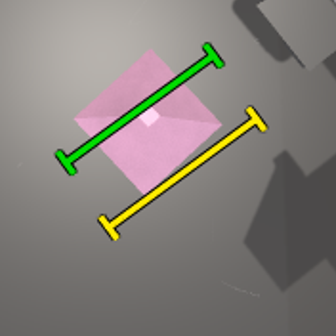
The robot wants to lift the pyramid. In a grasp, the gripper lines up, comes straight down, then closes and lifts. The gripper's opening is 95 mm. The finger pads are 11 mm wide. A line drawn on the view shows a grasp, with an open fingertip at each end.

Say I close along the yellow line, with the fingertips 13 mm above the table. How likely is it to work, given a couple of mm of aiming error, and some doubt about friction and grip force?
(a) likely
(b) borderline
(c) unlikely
c
